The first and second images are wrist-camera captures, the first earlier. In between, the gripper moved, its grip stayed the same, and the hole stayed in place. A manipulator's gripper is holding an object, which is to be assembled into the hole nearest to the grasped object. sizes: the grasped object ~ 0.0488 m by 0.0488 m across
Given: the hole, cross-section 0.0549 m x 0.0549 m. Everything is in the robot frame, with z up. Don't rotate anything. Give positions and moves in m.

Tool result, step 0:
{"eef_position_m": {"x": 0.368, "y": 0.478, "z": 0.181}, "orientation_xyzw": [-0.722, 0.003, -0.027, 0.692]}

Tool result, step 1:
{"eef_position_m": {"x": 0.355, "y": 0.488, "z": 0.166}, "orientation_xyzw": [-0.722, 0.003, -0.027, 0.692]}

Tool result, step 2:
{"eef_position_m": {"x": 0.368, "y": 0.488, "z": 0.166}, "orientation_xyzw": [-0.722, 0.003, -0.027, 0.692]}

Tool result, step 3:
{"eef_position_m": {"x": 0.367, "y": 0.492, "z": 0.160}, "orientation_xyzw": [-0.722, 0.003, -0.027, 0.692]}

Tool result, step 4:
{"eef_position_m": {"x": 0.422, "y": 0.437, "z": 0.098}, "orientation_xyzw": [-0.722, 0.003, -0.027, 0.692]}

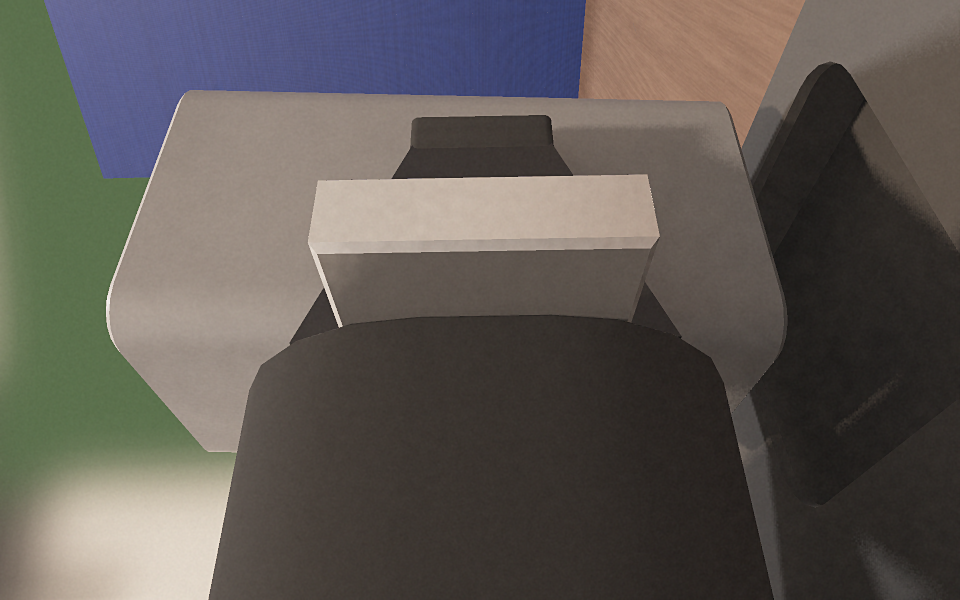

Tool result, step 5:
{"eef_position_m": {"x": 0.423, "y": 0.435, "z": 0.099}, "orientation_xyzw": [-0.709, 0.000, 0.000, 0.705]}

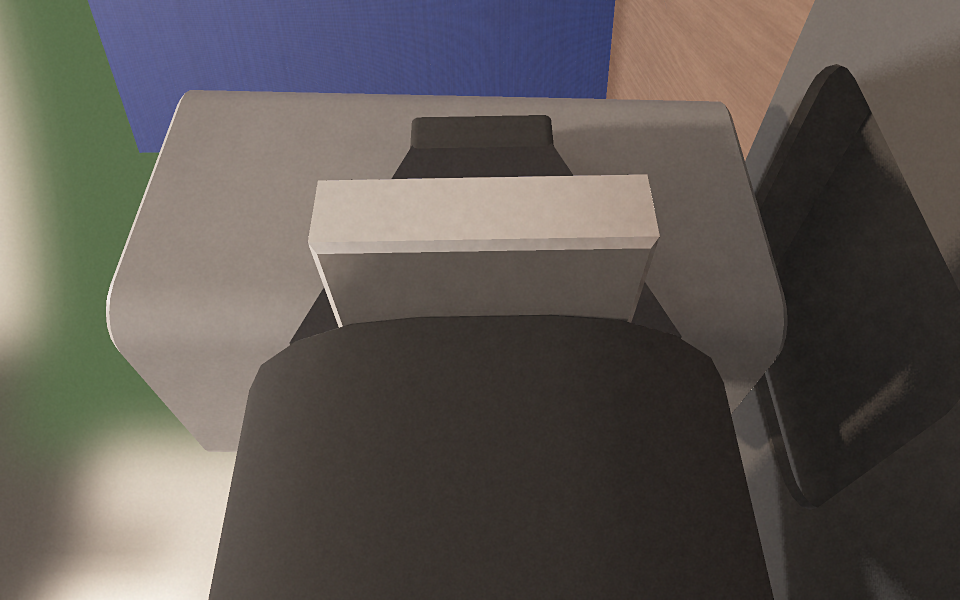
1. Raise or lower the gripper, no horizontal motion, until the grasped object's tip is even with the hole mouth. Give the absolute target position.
{"x": 0.423, "y": 0.435, "z": 0.087}
